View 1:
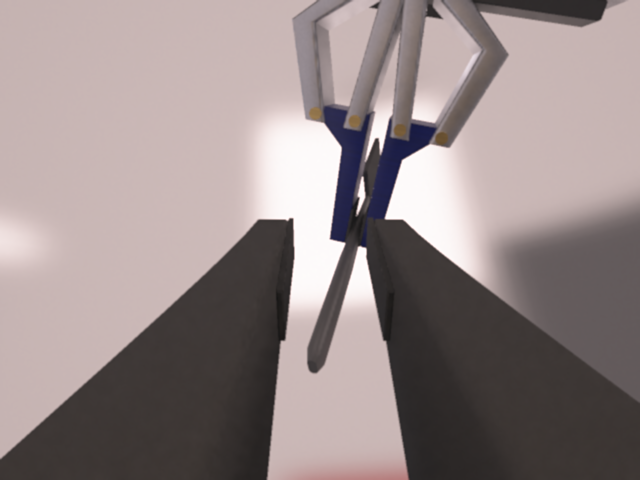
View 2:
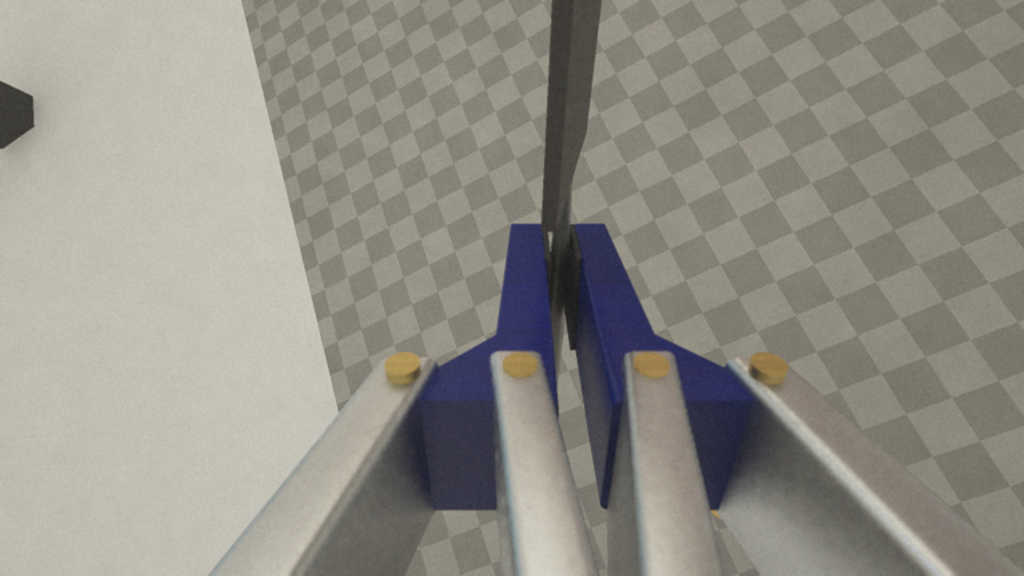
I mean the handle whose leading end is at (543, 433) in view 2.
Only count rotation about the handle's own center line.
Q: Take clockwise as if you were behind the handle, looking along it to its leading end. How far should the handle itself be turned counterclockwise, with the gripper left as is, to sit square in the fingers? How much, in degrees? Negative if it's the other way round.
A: +15

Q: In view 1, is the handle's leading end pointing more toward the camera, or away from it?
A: toward

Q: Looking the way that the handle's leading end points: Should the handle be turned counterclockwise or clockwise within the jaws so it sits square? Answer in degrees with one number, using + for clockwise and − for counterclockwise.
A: -15
